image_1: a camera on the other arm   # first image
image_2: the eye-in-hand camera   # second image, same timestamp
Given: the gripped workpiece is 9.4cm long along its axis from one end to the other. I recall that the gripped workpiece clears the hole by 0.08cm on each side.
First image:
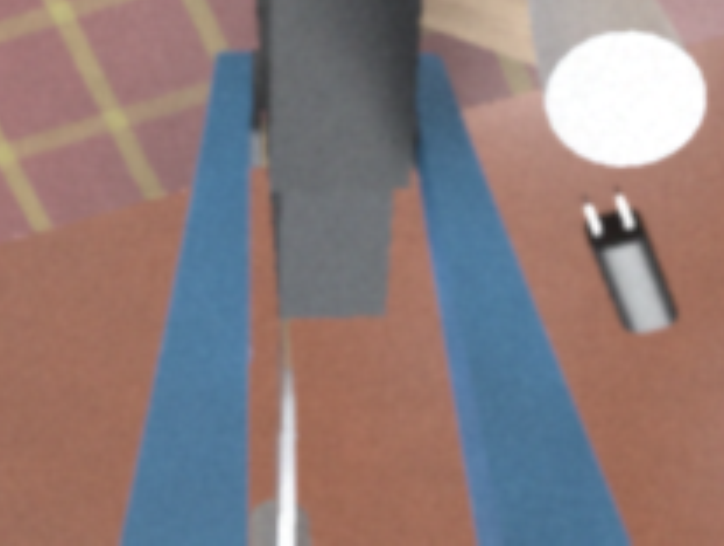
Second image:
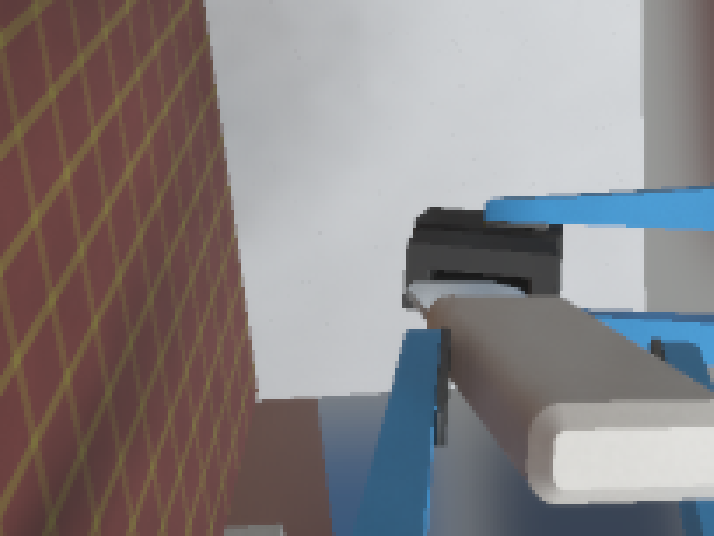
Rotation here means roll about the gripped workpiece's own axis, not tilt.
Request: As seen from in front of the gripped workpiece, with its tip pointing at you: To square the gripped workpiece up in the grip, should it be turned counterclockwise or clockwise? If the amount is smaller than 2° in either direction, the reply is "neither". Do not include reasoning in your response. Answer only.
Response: neither
